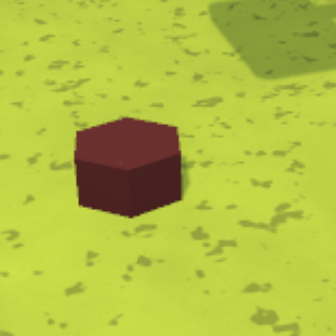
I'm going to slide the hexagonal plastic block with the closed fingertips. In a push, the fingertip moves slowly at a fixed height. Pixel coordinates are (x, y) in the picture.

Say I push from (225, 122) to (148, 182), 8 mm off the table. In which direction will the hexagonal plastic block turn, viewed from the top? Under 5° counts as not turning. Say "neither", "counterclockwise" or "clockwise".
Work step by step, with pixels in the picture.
In the picture, it goes mostly left.
The center of mass is at (129, 165).
The push's line passes below the center of mass.
Pushing left, below the center of mass, turns it clockwise.
Answer: clockwise
